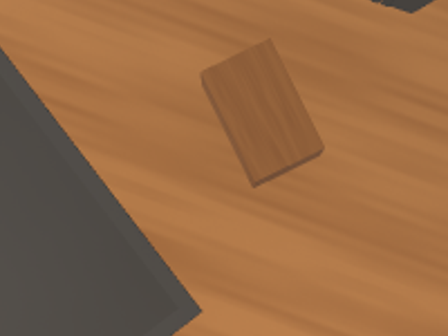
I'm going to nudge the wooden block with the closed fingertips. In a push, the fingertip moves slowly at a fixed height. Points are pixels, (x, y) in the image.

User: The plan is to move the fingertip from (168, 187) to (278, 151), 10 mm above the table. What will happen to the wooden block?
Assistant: It slides, and turns counterclockwise by about 45° (seen from above).
